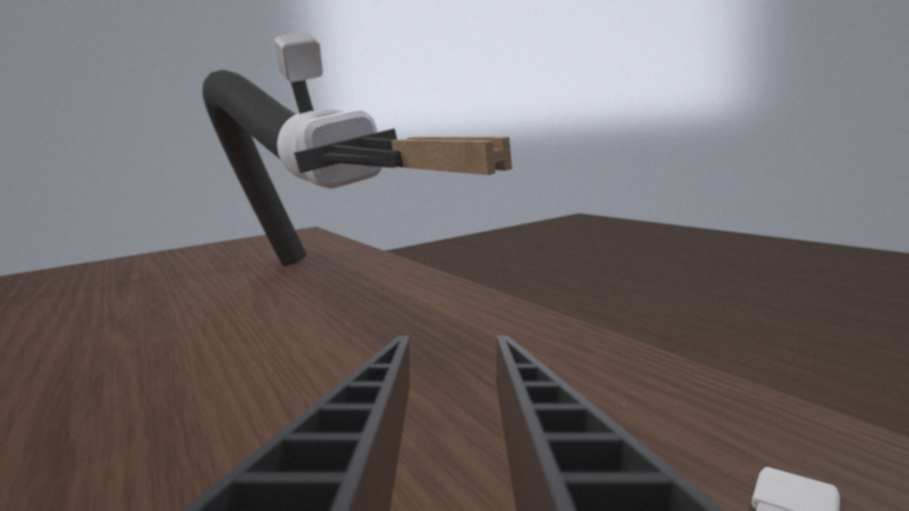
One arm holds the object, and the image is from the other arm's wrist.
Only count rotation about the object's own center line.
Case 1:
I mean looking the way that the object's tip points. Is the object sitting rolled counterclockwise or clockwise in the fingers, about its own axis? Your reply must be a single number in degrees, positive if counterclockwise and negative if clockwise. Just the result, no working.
4
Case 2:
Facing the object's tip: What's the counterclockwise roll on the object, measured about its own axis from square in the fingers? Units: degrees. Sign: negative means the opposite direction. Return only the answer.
-4
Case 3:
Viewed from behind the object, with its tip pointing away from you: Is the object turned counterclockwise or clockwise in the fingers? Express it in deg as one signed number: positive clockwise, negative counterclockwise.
-4
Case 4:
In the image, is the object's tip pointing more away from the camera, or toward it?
toward
